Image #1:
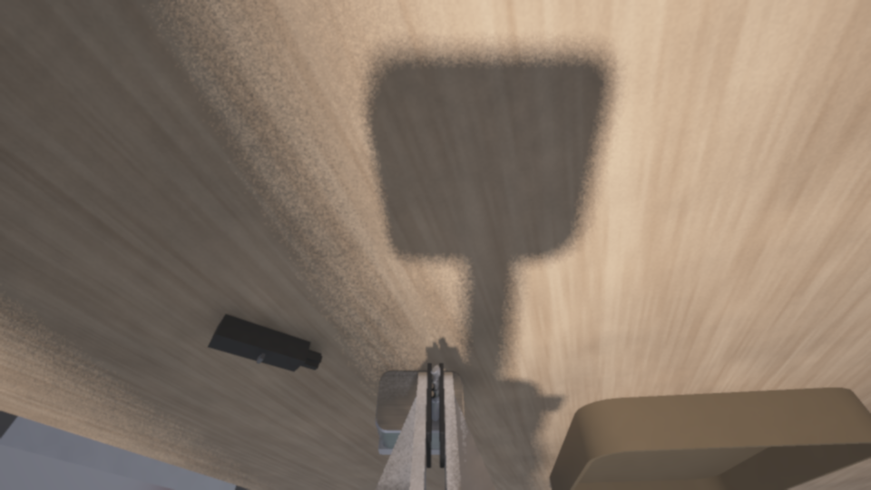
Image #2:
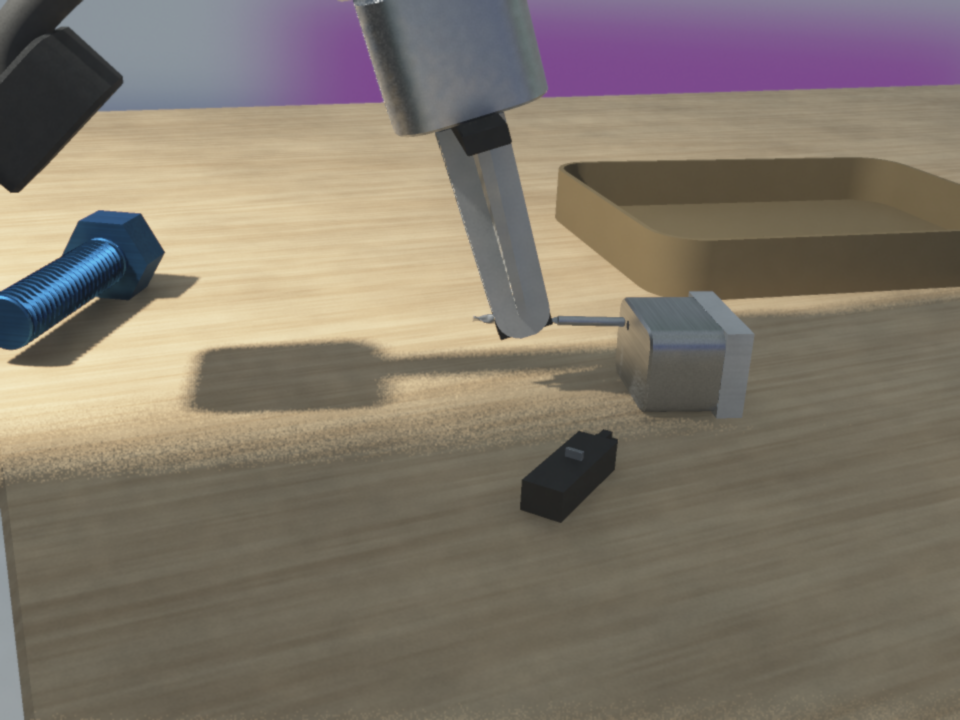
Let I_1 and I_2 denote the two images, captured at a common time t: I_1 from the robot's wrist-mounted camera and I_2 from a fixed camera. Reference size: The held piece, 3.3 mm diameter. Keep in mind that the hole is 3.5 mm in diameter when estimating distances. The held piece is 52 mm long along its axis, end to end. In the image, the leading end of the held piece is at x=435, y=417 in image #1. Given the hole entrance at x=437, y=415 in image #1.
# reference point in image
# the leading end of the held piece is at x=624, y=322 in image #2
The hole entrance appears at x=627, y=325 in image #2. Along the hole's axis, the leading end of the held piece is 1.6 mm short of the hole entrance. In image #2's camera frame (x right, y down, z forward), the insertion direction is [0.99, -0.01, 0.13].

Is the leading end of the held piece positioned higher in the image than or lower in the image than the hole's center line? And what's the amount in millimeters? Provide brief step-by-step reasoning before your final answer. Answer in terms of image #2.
Leading end at x=624, y=322, hole at x=627, y=325
Gap along the axis ≈ 1.6 mm
Pushed straight in, it lands at x=628, y=322
Its miss has a component of 3.4 px up in the image
Scale that way ≈ 2.96 px/mm
Offset = 3.4 / 2.96 = 1.1 mm
Answer: 1.1 mm higher
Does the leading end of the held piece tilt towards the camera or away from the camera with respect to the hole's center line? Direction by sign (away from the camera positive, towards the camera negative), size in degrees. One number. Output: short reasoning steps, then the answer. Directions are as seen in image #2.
If it were straight, the held piece would be seen about 75° from end-on
It's seen about 73° from end-on
Its back end leans 75 - 73 = 2° towards the camera, so its leading end points away from the camera
Answer: 2
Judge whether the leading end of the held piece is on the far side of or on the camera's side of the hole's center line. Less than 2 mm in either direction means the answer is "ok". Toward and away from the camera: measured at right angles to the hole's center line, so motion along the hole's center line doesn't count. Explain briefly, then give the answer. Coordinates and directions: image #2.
Image #2: leading end at x=624, y=322, hole at x=627, y=325
Image #1: leading end at x=435, y=417, hole at x=437, y=415
Let g be the gap along the axis, d the offset away from image #2's camera, and s the offset downward in image #2
s ≈ -1.1 mm
In image #2 it looks 1.2 mm out along the axis: 0.97 g + 0.26 d = 1.2
In image #1 it looks -0.7 mm across the axis (right is positive): 0.91 d - 0.42 s = -0.7
Solving: g = 1.6 mm, d = -1.3 mm
Answer: ok
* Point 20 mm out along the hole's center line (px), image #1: x=438, y=397
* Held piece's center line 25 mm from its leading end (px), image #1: x=435, y=397
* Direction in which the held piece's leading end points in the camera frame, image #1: [0.00, 0.67, 0.74]
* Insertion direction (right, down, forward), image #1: [-0.02, 0.70, 0.72]
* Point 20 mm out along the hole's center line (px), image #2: x=569, y=325
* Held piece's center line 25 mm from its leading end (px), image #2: x=551, y=320
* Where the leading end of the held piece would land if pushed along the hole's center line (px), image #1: x=435, y=418
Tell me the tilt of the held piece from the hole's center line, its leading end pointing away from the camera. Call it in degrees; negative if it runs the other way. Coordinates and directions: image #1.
2
